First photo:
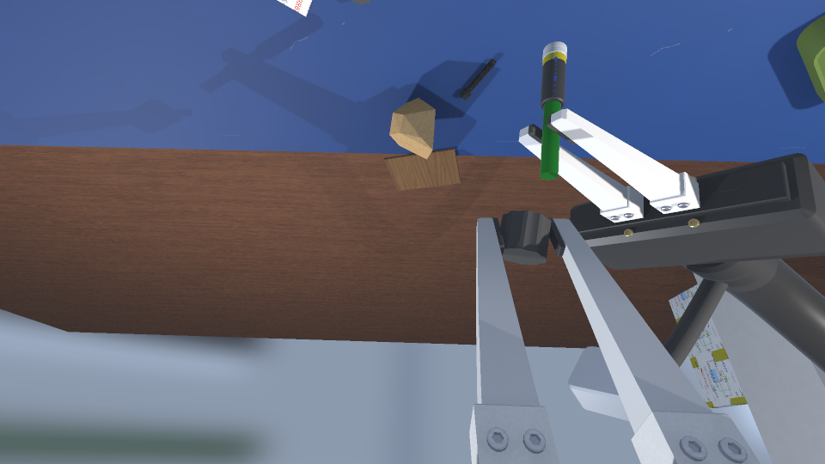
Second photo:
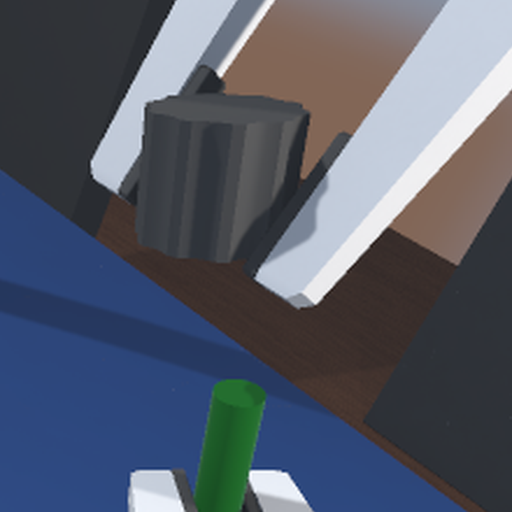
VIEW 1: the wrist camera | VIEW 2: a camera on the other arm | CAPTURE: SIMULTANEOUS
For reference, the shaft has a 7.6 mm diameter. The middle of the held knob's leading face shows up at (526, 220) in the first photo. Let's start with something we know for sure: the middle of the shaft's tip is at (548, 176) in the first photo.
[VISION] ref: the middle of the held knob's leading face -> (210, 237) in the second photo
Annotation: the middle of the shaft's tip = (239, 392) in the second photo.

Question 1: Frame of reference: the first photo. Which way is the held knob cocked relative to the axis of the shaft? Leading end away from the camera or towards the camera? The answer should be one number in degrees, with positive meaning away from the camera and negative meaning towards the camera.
+4
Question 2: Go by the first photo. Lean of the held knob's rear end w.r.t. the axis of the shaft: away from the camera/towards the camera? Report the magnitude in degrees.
towards, 4°
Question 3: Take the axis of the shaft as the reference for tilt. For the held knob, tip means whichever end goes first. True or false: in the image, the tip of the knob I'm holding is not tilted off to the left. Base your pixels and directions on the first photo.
True
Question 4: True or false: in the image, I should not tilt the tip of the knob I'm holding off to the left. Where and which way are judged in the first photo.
False
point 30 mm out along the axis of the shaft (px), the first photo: (545, 240)
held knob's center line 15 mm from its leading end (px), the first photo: (521, 252)
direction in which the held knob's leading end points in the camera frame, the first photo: [0.24, -0.91, 0.33]
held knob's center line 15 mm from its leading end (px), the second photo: (224, 122)
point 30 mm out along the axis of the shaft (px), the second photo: (280, 191)
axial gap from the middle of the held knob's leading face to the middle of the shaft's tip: 21.5 mm
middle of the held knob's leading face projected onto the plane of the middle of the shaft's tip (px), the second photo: (188, 373)
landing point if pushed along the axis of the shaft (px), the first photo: (529, 176)
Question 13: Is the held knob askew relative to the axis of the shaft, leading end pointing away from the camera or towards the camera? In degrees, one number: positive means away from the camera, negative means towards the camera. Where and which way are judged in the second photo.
-6
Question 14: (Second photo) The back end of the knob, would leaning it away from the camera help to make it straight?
No
